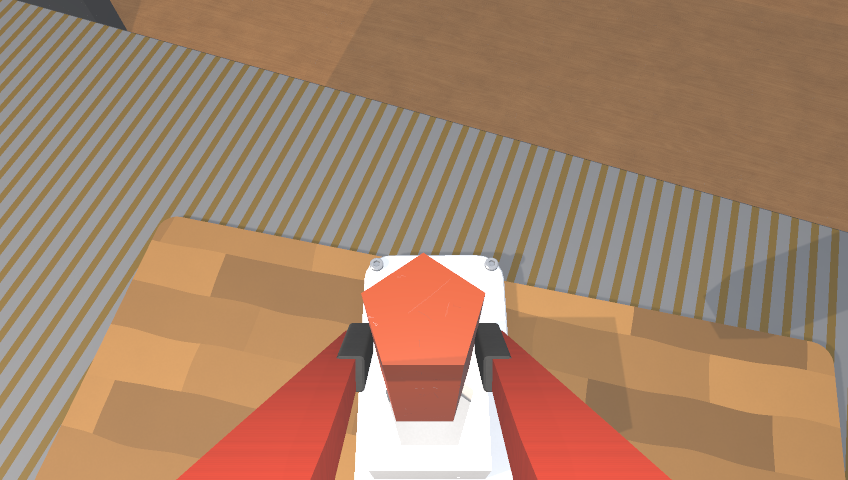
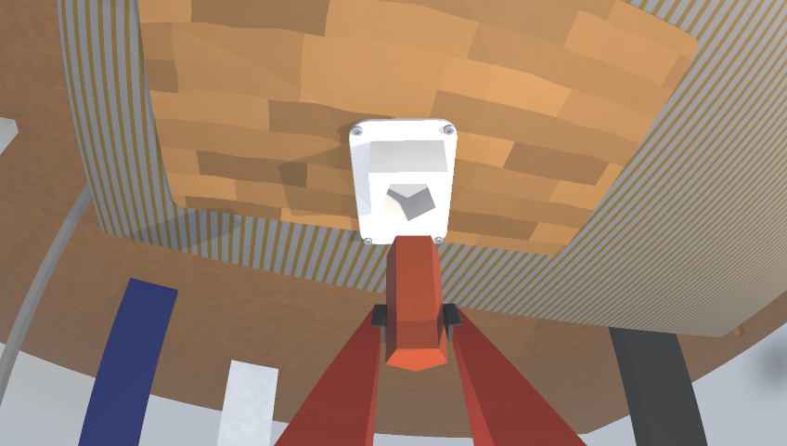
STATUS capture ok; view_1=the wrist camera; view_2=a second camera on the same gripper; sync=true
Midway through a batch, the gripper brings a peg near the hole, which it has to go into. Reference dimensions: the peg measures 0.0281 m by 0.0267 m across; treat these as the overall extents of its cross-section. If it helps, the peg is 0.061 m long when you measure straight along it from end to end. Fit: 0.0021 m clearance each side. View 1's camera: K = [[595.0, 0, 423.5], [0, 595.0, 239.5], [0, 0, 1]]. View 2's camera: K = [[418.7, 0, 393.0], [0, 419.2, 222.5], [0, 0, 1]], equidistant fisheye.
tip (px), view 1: (424, 382)
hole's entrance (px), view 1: (429, 405)
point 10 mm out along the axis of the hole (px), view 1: (429, 398)
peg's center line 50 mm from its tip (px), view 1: (423, 328)
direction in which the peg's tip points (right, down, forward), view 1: [0.01, 0.47, 0.88]
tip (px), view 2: (413, 250)
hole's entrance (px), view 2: (408, 201)
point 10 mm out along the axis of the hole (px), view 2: (408, 214)
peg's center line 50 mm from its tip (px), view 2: (416, 337)
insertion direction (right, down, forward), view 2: [0.00, -0.75, 0.66]
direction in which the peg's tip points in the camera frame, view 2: [0.00, -0.75, 0.66]
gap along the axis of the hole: 36.1 mm
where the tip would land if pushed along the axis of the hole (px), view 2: (411, 200)
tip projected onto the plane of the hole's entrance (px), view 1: (425, 407)

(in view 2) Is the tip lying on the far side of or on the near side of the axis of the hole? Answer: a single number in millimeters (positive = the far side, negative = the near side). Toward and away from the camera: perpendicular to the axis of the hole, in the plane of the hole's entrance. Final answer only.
-0.6

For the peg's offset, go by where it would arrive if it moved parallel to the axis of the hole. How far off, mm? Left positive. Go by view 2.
-1.7 mm

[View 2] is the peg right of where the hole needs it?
yes
